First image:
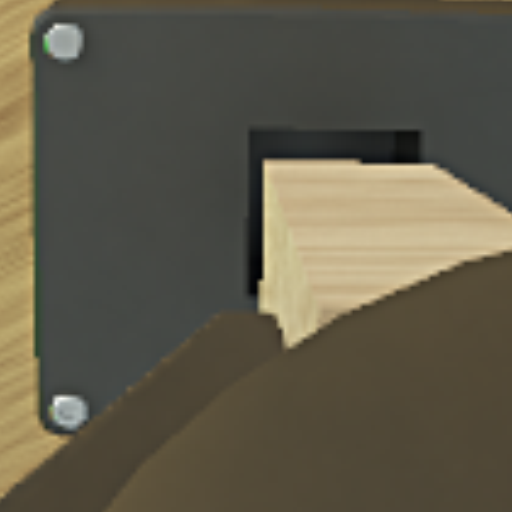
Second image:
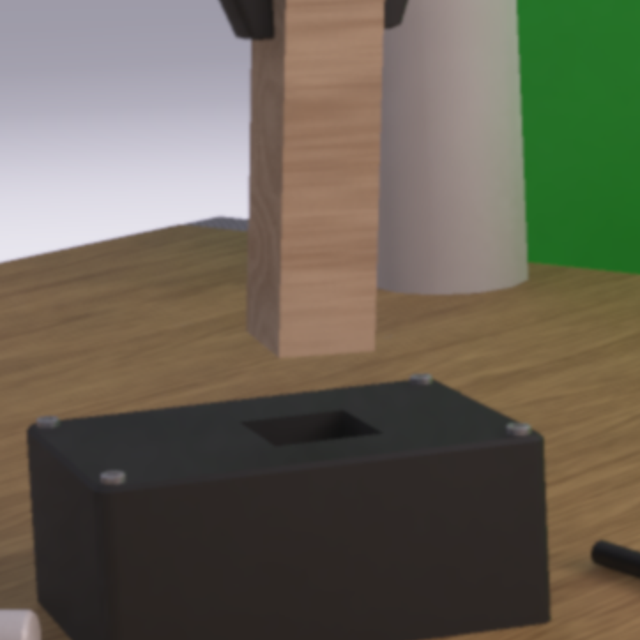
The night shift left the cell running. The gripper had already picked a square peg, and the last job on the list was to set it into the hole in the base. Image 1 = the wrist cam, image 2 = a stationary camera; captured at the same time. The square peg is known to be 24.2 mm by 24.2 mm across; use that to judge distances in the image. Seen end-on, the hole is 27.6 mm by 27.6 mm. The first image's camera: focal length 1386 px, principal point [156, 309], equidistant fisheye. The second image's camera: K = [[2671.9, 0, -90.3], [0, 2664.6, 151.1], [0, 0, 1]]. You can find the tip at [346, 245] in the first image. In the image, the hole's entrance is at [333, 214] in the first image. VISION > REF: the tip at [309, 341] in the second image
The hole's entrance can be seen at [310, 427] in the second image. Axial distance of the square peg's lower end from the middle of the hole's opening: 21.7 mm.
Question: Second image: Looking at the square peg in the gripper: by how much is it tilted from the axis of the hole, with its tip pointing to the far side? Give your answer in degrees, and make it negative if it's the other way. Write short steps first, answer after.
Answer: If it were straight, the square peg would be seen about 78° from end-on
It's seen about 74° from end-on
Its tail end leans 78 - 74 = 4° to the near side, so its tip points to the far side
So: 4

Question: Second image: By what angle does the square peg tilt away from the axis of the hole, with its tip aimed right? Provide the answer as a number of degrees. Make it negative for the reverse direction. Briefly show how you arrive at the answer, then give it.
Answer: Tip at [309, 341]
50 mm back along its center line: [313, 141]
If it were straight, that would be at [299, 139]
The difference has a component of 14.4 px right
At about 4.19 px/mm, that's 14.4 / 4.19 = 3.4 mm
Its tail end leans asin(3.4 / 50) = 4° that way, so its tip points left
So: -4
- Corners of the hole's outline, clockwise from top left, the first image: [249, 128], [422, 131], [414, 297], [245, 296]
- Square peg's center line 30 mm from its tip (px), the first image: [369, 282]
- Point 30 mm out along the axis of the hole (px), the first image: [360, 261]
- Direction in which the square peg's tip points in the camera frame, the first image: [0.04, -0.20, 0.98]
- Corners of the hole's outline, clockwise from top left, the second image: [238, 422], [343, 409], [384, 433], [275, 446]
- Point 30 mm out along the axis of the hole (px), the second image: [304, 308]
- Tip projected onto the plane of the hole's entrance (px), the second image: [313, 427]
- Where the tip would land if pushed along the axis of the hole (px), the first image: [328, 213]

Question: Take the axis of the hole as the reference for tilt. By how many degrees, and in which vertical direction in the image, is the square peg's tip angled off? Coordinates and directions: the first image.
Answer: 5° down

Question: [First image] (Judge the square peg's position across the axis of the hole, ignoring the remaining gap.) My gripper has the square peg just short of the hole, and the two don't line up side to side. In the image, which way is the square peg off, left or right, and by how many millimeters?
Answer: Left, 0.9 mm

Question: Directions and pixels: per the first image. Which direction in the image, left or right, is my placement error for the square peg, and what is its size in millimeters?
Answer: Left, 0.9 mm
